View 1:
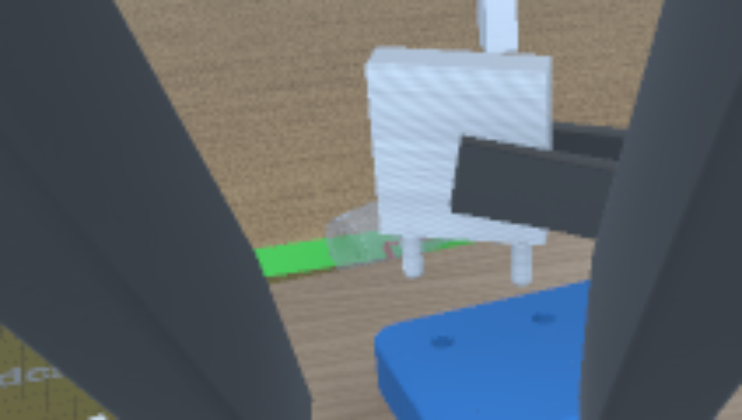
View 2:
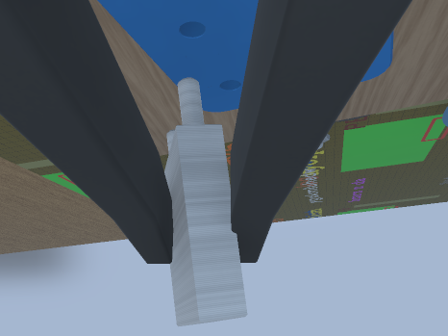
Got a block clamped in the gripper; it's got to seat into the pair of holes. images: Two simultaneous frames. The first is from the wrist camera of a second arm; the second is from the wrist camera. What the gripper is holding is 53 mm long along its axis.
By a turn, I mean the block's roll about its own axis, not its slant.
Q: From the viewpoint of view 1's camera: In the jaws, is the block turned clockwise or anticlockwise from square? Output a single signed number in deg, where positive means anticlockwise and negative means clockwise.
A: -13
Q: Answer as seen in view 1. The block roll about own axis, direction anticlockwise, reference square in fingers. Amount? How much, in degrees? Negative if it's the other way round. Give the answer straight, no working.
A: -13
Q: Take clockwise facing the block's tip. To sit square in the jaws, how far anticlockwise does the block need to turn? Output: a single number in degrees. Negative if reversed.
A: -13
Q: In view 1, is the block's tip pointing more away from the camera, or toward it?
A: Away
